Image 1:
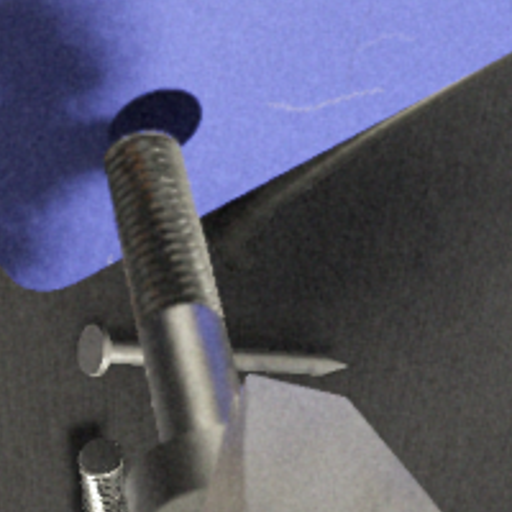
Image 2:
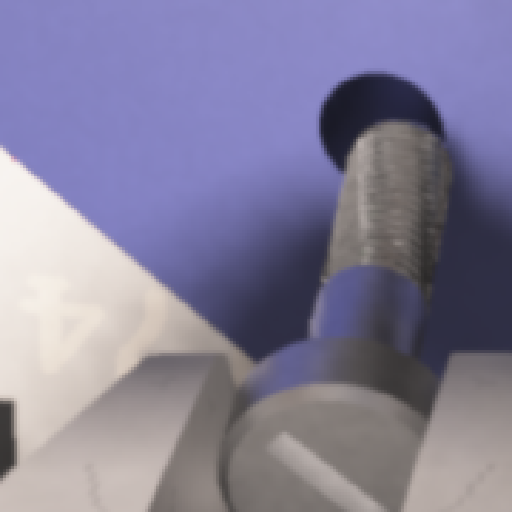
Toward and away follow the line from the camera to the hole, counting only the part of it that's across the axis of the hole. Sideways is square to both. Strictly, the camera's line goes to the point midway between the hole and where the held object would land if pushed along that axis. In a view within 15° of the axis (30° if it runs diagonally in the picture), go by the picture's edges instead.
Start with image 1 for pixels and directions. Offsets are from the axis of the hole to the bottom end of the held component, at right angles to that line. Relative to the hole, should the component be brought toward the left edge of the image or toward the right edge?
It should be brought toward the right edge.
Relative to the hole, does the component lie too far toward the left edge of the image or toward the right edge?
It lies too far toward the left edge.
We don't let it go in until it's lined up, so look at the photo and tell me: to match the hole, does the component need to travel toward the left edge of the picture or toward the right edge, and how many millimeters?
Toward the right edge, 2 mm
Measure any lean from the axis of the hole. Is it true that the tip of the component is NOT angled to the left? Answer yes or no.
yes
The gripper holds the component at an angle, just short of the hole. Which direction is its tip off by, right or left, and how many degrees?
Right, 9 degrees
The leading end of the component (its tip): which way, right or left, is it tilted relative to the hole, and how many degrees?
Right, 9°
